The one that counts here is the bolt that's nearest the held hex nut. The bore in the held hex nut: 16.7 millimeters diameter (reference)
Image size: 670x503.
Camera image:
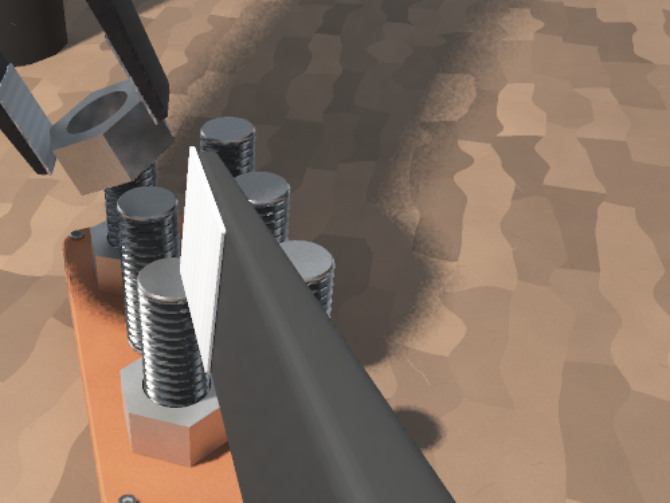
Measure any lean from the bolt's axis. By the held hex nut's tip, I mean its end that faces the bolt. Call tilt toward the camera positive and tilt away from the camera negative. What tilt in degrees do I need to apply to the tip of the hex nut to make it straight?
-3°
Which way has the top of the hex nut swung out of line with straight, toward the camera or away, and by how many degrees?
Away from the camera, 3°
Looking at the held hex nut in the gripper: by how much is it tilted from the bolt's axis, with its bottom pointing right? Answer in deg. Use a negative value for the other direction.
25
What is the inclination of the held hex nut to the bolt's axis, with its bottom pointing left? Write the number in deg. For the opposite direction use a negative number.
-25
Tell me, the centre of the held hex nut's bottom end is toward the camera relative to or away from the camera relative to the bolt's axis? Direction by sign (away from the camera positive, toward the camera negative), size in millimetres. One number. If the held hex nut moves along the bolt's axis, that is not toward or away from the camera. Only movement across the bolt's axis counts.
0.9
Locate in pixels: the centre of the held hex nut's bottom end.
(124, 157)
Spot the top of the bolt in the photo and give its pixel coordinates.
(146, 201)
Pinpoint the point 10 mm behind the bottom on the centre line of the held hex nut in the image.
(104, 124)
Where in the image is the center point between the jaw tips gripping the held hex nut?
(106, 133)
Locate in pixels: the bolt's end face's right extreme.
(175, 198)
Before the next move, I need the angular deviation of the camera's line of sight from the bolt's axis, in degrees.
58°
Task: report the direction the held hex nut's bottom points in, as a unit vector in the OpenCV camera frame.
[0.50, 0.73, 0.47]
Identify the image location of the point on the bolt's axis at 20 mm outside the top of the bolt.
(142, 129)
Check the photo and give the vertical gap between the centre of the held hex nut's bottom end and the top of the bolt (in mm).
12.3 mm
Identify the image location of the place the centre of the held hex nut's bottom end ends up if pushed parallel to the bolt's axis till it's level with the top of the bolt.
(128, 200)
